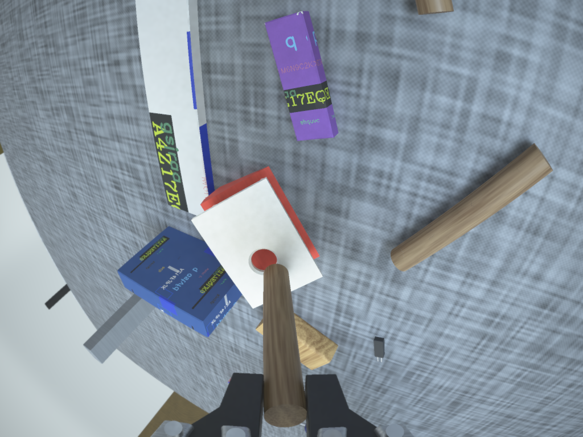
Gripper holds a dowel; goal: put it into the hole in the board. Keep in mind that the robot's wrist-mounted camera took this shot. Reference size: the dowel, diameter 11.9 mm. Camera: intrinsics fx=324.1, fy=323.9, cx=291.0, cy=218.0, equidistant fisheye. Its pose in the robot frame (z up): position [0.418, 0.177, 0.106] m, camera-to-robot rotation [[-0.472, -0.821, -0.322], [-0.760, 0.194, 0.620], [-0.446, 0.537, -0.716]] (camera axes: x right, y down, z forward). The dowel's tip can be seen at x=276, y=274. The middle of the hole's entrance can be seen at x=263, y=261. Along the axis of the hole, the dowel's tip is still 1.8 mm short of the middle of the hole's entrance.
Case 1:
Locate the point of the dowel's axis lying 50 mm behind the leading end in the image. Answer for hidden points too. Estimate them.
x=280, y=349
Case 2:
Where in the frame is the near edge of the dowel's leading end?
x=276, y=263
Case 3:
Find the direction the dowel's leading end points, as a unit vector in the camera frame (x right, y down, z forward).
[-0.07, -0.35, 0.93]
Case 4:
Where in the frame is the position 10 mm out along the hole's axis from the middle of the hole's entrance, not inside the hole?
x=262, y=272
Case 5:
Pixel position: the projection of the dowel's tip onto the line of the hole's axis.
x=263, y=263
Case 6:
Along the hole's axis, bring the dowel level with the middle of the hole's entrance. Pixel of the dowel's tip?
x=276, y=272
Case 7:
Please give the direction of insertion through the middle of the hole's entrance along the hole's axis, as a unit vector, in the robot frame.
[0.00, 0.54, -0.84]
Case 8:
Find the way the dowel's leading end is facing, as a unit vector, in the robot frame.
[0.02, 0.57, -0.82]
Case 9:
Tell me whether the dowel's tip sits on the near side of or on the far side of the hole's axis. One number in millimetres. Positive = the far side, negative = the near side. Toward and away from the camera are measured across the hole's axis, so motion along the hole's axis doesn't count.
+5.6
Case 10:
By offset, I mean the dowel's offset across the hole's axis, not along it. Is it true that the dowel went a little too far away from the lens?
Yes
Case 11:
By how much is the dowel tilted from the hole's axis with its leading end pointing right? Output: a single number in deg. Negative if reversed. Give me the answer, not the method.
-2
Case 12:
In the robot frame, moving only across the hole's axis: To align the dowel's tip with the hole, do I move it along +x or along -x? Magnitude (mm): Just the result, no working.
+x, 7.9 mm
